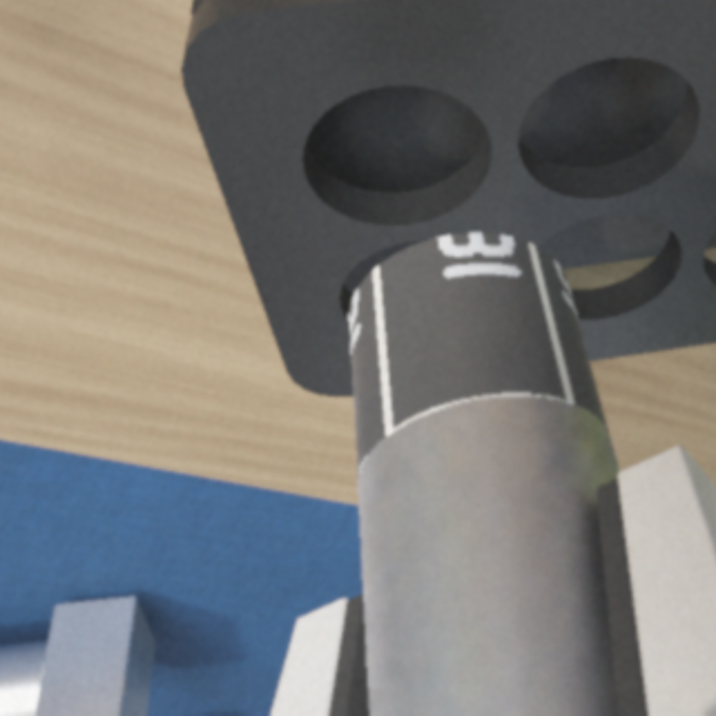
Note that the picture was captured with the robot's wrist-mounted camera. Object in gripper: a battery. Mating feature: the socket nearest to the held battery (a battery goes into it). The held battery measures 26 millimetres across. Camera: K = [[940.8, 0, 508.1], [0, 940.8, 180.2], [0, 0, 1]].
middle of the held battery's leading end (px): (460, 307)
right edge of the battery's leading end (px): (568, 292)
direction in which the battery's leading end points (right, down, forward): [-0.16, -0.67, 0.72]
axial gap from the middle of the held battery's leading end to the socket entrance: 29.7 mm
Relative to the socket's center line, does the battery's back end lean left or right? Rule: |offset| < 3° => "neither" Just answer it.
neither
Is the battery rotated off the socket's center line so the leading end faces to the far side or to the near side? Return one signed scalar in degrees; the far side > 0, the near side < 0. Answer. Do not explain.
1
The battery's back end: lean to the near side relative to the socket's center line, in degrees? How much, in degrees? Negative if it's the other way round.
1
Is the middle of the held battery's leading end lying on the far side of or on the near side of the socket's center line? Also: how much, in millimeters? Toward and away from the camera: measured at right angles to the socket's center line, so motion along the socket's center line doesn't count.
2.5 mm to the near side
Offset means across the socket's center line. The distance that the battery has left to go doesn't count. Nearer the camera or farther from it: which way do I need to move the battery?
Farther from it.
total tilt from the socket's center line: 1°
